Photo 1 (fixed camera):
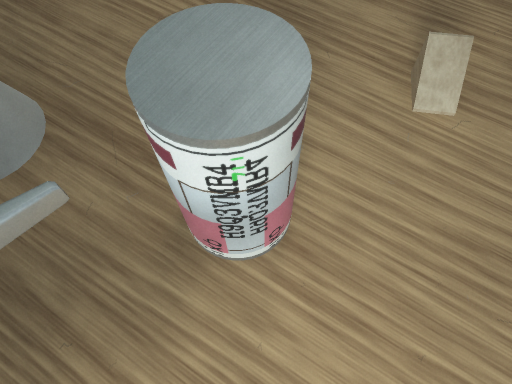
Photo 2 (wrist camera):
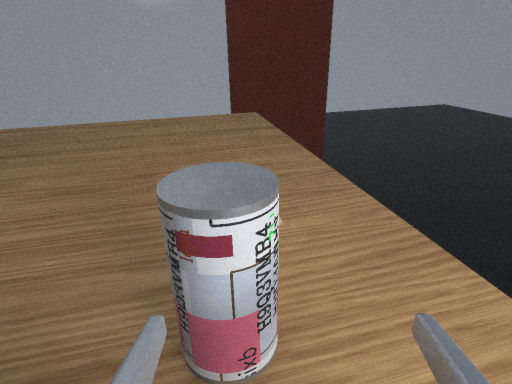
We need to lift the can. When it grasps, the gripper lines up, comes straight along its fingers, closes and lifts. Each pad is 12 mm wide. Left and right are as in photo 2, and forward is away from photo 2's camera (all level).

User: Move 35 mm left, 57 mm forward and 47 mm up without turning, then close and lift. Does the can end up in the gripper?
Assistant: No
